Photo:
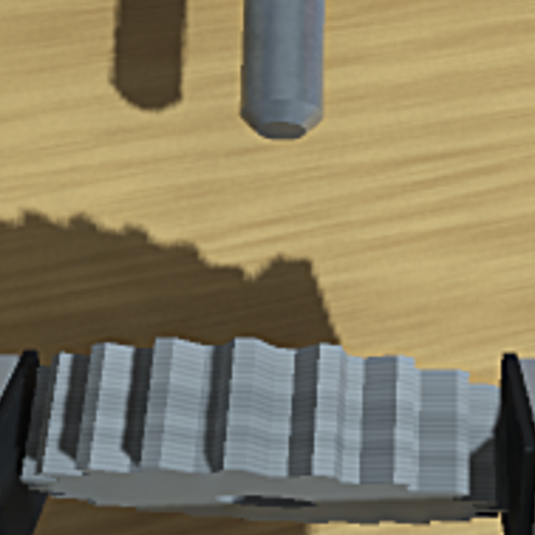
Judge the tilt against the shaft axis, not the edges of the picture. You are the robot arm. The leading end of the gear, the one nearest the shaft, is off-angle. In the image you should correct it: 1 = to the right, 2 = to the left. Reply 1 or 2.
2

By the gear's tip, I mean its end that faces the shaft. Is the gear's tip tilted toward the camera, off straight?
No.

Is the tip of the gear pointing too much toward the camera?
No
